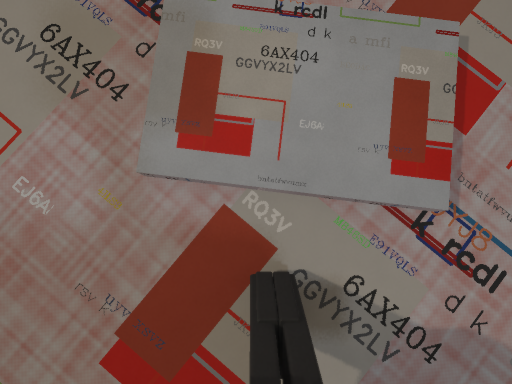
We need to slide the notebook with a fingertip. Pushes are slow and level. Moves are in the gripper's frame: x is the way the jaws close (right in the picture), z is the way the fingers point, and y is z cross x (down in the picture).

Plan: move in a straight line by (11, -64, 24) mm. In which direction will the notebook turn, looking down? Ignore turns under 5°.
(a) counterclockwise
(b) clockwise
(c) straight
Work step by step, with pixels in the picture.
The push goes from (272, 296) to (294, 149).
In the picture, it goes mostly up.
The center of mass is at (301, 99).
The push's line passes through the center of mass.
Pushing up, through the center of mass, slides it with almost no turn.
Answer: c

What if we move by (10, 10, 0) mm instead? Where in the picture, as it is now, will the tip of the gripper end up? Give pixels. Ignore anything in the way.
(292, 314)

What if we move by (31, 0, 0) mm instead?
(339, 295)

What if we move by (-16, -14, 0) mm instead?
(236, 269)

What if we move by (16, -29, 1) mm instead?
(309, 236)

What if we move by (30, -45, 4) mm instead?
(342, 197)
